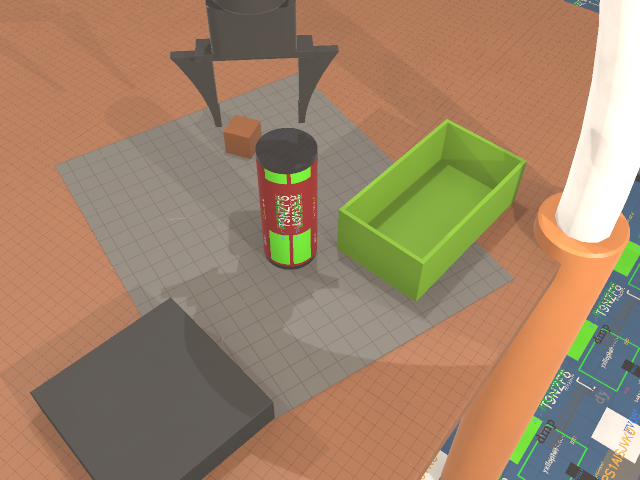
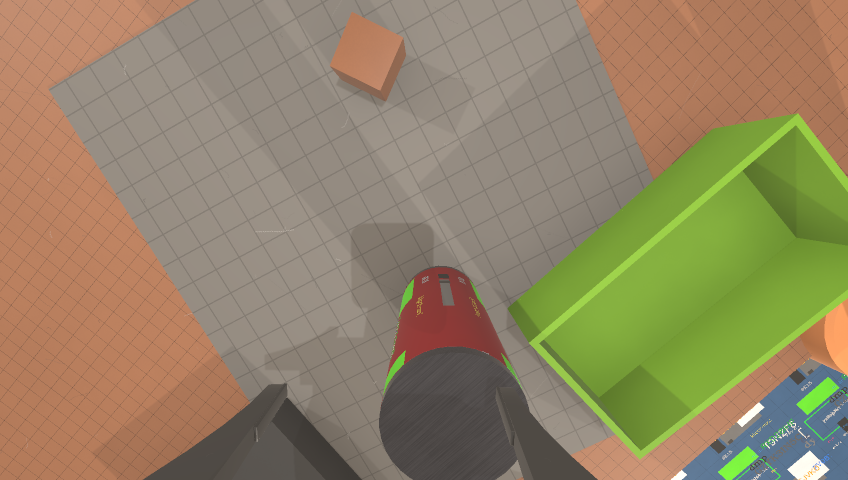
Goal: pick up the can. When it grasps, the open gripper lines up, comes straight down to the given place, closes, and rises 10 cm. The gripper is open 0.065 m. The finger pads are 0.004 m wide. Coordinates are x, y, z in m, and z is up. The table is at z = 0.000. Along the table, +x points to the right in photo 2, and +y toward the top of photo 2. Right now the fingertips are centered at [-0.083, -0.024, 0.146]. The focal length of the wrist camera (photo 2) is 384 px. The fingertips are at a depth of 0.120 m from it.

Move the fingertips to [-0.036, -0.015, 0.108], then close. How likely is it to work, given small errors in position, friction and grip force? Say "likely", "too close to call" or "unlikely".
unlikely

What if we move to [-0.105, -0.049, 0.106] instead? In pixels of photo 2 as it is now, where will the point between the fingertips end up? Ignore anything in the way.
[347, 395]

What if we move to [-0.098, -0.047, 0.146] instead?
[345, 455]
